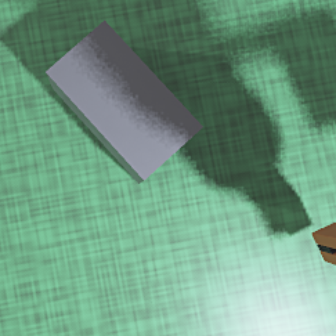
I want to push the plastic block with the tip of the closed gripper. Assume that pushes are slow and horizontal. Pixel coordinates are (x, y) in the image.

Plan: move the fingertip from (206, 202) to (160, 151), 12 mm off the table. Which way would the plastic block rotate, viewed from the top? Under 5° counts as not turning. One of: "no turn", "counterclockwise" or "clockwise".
no turn
